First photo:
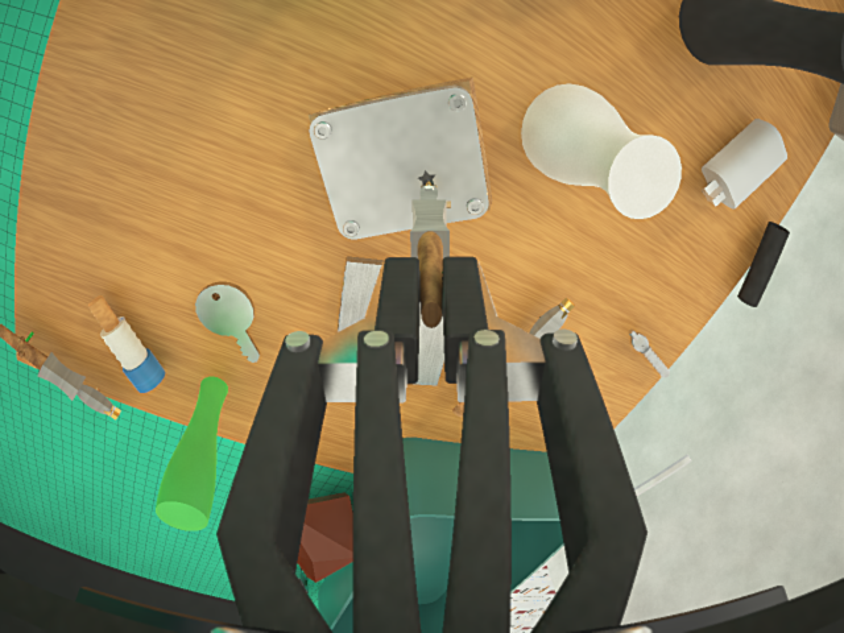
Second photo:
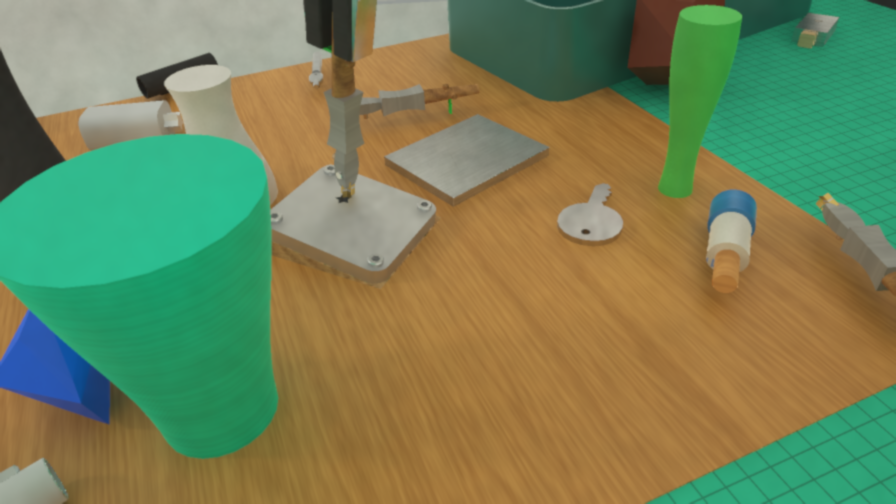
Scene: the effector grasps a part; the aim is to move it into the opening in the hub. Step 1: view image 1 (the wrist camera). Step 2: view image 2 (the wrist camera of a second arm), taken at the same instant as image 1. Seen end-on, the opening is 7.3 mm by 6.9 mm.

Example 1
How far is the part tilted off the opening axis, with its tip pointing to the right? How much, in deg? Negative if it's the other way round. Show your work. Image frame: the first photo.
Tip at (428, 188)
50 mm back along its center line: (430, 247)
If it were straight, that would be at (428, 248)
The difference has a component of 1.8 px to the right
At about 3.48 px/mm, that's 1.8 / 3.48 = 0.5 mm
Its rear end leans asin(0.5 / 50) = 1° that way, so its tip points to the left
So: -1

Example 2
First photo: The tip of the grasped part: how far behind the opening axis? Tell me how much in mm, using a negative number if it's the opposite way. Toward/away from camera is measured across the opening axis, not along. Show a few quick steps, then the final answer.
The first photo: tip at (428, 188), opening at (427, 179)
The second photo: tip at (347, 194), opening at (343, 199)
Let g be the gap along the axis, d the offset away from the first photo's camera, and s the offset to the right in the first photo
s ≈ 0.7 mm
In the first photo it looks 3.4 mm out along the axis: 0.33 g + 0.94 d - 0.01 s = 3.4
In the second photo it looks 1.9 mm out along the axis: 0.79 g + 0.43 d + 0.44 s = 1.9
Solving: g = 0.1 mm, d = 3.6 mm
So: 3.6

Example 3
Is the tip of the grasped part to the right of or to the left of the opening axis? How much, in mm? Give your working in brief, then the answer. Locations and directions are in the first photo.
Tip at (428, 188), opening at (427, 179)
Gap along the axis ≈ 0.2 mm
Pushed straight in, it lands at (428, 187)
Its miss has a component of 1.7 px to the right
Scale that way ≈ 2.64 px/mm
Offset = 1.7 / 2.64 = 0.6 mm
So: right, 0.6 mm

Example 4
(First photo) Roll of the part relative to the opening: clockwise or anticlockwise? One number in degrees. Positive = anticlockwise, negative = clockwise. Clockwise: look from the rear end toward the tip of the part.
-10
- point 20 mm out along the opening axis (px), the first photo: (426, 198)
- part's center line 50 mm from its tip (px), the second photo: (343, 94)
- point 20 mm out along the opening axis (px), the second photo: (342, 161)
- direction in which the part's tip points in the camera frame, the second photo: [-0.07, 0.74, 0.67]
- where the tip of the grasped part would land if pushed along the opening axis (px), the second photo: (347, 194)

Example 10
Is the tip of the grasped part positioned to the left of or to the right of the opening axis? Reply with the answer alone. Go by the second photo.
right

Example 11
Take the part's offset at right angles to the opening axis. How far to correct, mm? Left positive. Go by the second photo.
2.1 mm

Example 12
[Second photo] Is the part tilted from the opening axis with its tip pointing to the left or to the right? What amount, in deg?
right, 1°
